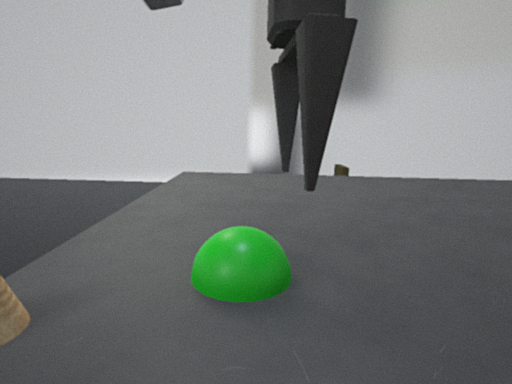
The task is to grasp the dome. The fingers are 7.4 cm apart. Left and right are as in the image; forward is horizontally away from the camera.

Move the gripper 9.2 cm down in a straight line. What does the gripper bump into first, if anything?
The table
